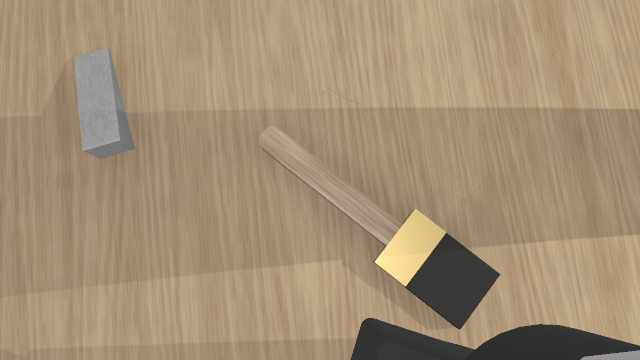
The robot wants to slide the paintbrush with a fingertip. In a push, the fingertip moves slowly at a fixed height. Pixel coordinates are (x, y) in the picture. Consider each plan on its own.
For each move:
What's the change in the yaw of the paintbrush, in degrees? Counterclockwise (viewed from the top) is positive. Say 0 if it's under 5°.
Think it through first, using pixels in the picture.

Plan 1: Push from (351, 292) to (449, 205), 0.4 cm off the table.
Center of mass: (390, 233)
Looking along the push, its line passes 1.3 cm right of the center of mass.
Pushing on the right turns it counterclockwise.
Answer: 35

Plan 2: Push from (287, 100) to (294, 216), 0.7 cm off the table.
Center of mass: (390, 233)
Looking along the push, its line passes 6.5 cm right of the center of mass.
Pushing on the right turns it counterclockwise.
Answer: 24
